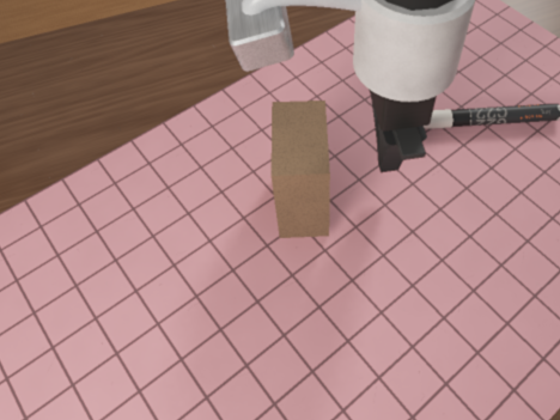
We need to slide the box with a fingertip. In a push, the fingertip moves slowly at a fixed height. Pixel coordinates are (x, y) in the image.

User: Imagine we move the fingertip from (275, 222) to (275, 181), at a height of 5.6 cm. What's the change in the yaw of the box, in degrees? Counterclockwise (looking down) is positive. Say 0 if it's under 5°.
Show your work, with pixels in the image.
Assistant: In the image, it goes mostly up.
The center of mass is at (301, 171). Projected to the push's height, it's at (301, 163).
The push's line passes left of the center of mass.
Pushing up, left of the center of mass, turns it clockwise.
Answer: -19
